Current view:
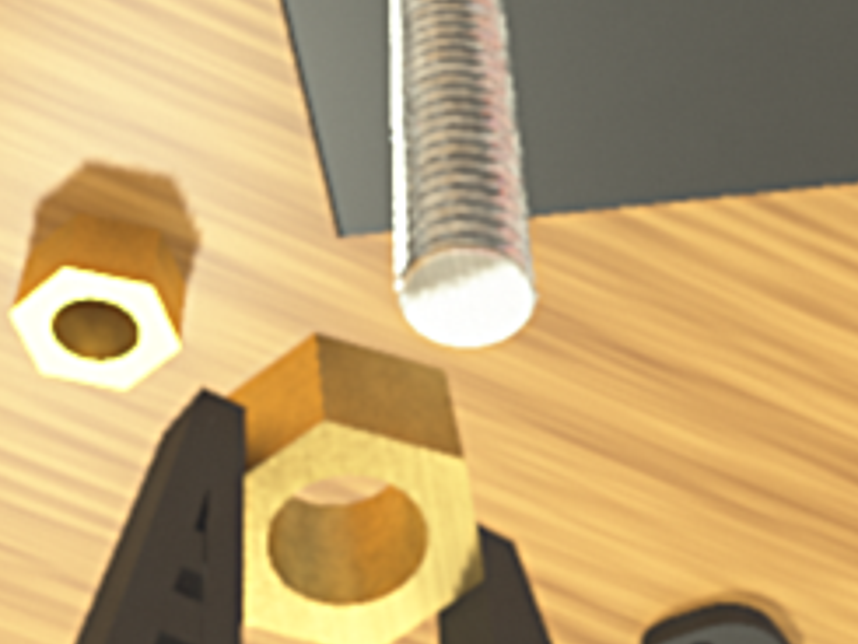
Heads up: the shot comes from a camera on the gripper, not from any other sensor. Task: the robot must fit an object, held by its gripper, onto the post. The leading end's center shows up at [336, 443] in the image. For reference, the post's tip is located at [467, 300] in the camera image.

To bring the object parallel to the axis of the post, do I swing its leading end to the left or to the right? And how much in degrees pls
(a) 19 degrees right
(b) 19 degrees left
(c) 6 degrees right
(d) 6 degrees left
c

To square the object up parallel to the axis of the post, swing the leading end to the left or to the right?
Right

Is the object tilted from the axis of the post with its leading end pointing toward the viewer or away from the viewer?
Away

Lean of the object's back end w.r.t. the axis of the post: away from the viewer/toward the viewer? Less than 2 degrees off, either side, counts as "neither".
Toward

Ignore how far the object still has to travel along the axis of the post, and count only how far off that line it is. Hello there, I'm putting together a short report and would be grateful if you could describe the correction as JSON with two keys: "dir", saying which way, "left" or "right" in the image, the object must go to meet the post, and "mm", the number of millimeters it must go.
{"dir": "right", "mm": 11}

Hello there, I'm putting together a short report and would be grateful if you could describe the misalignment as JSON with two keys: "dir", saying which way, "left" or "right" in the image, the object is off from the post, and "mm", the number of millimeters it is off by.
{"dir": "left", "mm": 11}

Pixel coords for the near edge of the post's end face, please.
[467, 250]

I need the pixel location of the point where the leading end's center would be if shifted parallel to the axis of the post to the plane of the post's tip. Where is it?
[339, 329]

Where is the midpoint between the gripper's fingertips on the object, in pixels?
[341, 487]

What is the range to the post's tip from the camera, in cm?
14.3 cm

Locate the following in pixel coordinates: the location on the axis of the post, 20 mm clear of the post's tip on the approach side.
[481, 510]

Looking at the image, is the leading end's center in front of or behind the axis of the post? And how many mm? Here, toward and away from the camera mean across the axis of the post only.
4 mm behind

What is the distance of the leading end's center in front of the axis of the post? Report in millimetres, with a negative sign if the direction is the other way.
-4

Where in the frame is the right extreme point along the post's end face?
[535, 300]
